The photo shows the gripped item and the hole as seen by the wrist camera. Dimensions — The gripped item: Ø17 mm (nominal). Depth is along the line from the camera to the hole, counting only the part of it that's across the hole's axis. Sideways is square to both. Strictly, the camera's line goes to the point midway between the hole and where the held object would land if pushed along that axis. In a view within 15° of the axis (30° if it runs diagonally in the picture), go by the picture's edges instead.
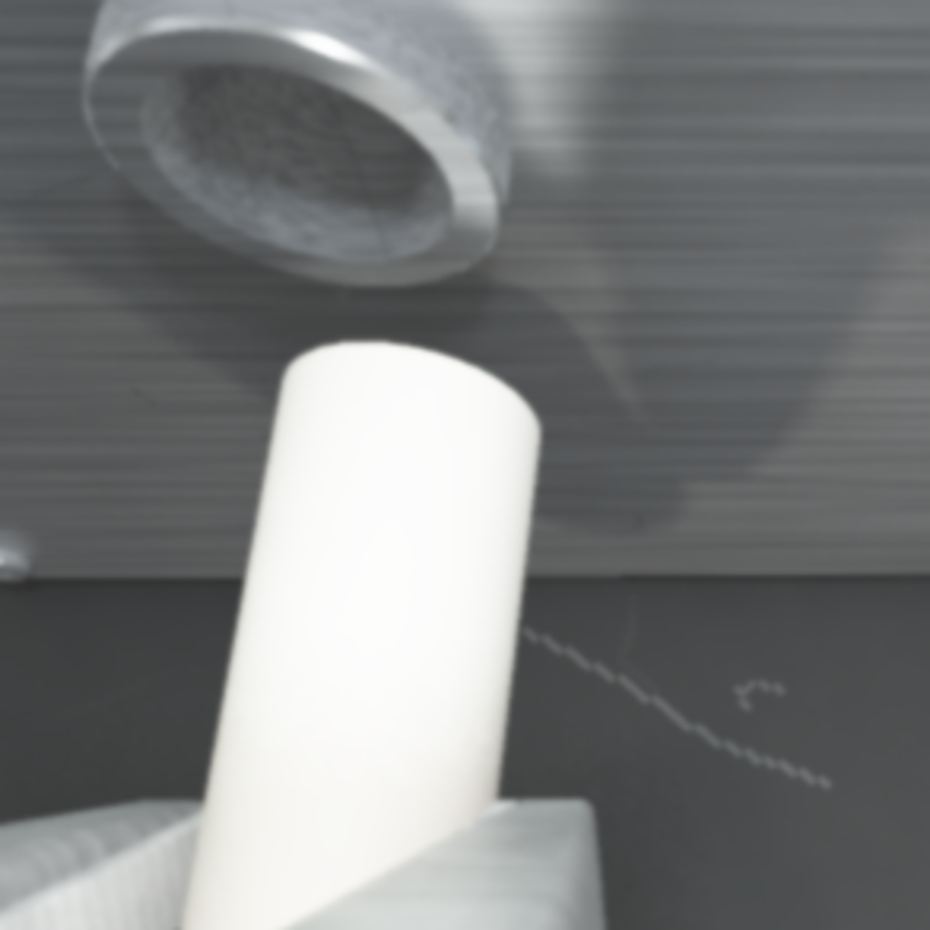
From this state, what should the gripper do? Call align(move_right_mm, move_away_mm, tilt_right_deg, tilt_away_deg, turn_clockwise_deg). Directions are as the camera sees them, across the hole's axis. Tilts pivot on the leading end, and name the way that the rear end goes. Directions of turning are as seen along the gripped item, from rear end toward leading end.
align(-8.7, -15.5, 0, 0, 0)
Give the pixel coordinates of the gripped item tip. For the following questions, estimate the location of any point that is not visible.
(415, 414)
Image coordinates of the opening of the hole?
(304, 172)
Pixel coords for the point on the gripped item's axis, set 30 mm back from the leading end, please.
(356, 807)
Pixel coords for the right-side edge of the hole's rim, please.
(453, 216)
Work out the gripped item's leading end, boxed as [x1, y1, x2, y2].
[283, 344, 539, 474]
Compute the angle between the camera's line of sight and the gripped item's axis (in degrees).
60°
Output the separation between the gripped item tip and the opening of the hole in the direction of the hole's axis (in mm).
6.1 mm
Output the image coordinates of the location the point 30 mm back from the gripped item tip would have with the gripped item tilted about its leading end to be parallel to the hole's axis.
(360, 809)
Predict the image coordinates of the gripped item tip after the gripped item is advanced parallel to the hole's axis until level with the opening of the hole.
(425, 342)
